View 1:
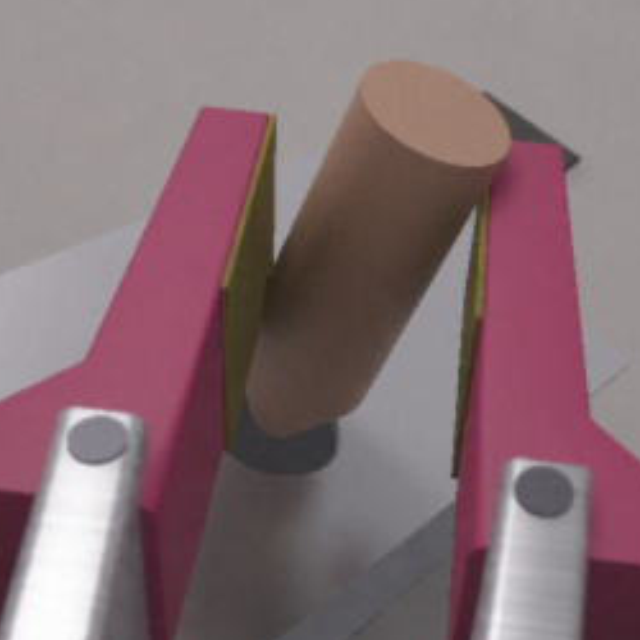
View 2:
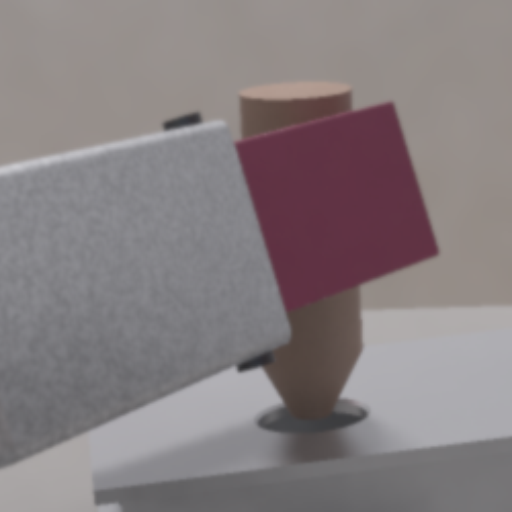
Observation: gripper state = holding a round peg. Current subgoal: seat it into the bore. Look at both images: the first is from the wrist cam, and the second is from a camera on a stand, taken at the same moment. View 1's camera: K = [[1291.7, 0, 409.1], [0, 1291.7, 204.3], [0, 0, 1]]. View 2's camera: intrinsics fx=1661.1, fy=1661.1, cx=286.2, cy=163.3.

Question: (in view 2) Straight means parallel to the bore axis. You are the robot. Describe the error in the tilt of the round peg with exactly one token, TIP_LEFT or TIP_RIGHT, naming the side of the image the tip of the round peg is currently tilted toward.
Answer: TIP_LEFT
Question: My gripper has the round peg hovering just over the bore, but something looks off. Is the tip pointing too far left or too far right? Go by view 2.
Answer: Too far left.
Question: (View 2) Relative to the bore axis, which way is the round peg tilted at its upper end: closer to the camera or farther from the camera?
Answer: Closer
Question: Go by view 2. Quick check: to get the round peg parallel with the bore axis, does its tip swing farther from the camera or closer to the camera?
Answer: Closer
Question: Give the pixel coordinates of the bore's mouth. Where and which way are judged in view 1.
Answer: (275, 418)
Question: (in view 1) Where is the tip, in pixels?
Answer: (276, 417)
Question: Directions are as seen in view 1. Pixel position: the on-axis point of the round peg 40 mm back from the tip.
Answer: (403, 173)
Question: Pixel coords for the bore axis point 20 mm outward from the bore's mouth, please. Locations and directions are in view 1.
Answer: (325, 303)
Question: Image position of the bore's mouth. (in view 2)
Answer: (312, 414)
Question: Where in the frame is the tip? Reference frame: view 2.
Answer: (311, 412)
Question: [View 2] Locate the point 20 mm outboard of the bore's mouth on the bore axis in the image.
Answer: (300, 283)
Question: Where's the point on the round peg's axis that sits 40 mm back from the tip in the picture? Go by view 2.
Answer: (298, 148)
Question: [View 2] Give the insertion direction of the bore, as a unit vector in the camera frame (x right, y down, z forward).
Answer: [0.09, 0.99, 0.15]
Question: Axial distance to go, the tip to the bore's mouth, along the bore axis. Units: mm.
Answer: 0 mm
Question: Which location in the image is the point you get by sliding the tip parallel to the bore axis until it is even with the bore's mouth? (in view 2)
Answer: (311, 415)
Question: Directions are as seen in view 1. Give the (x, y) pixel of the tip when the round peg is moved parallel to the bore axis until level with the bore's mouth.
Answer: (275, 418)
